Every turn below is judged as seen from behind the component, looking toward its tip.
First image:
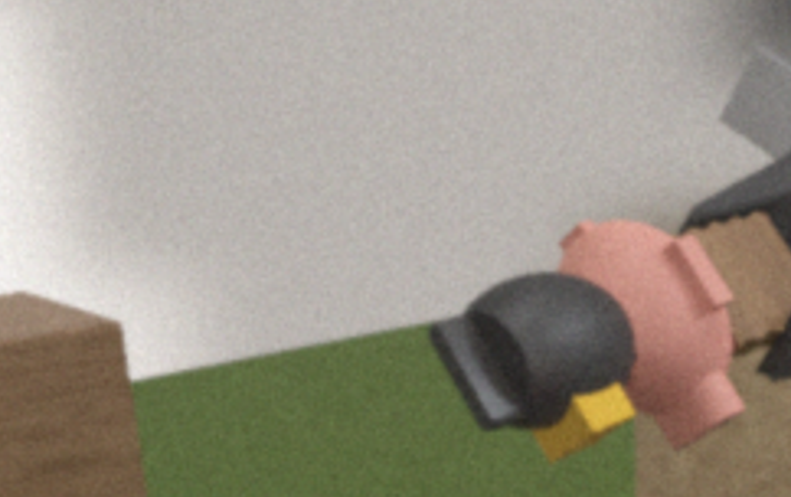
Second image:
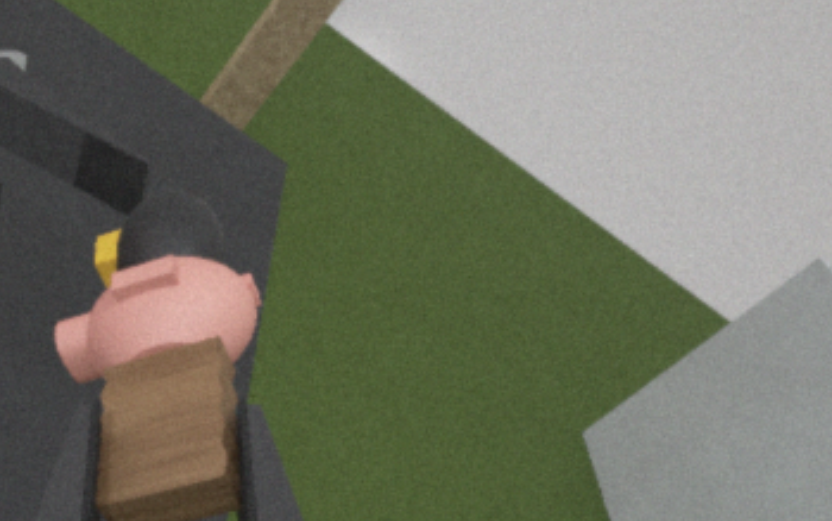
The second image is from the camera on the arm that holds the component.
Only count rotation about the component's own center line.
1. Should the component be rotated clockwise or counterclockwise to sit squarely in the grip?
clockwise
